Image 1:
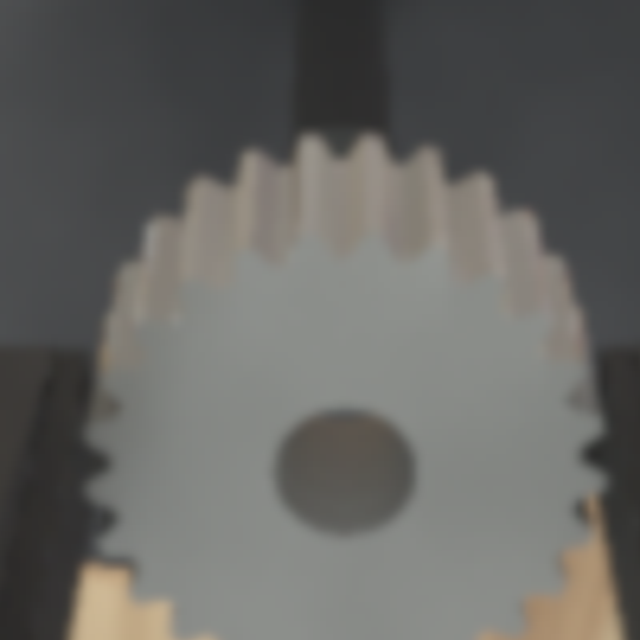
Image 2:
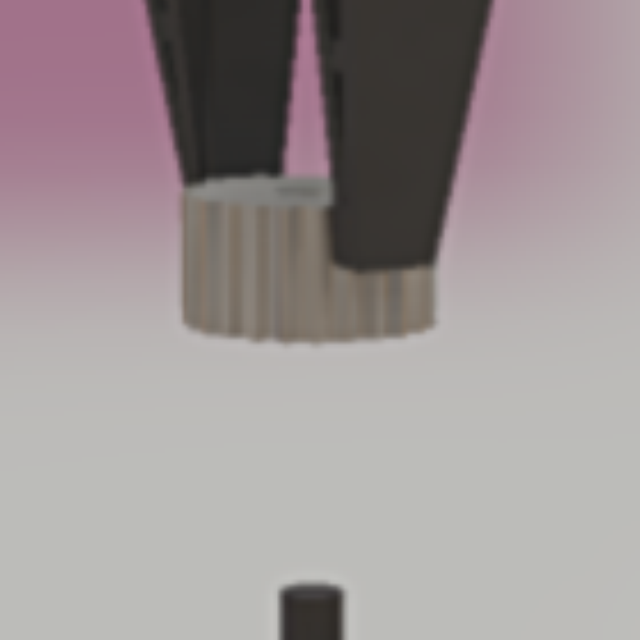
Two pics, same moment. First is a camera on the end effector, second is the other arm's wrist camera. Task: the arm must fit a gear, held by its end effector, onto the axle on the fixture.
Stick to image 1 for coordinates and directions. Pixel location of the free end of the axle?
(340, 176)

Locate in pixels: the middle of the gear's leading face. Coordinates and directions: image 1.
(344, 359)

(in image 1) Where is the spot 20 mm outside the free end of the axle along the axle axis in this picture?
(340, 297)

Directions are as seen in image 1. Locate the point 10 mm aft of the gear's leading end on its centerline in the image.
(345, 440)

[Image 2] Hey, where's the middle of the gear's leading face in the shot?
(309, 322)

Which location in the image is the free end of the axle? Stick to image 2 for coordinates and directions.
(311, 590)

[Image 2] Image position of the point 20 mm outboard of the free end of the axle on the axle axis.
(311, 407)

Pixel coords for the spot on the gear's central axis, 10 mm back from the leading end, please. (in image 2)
(309, 227)

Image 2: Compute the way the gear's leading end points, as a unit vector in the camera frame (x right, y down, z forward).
[0.00, 0.96, 0.29]

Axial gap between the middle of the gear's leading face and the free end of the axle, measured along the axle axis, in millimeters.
29 mm

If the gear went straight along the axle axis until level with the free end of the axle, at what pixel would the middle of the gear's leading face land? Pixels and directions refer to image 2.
(310, 590)

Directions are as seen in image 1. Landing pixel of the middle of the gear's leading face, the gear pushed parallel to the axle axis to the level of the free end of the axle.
(344, 176)
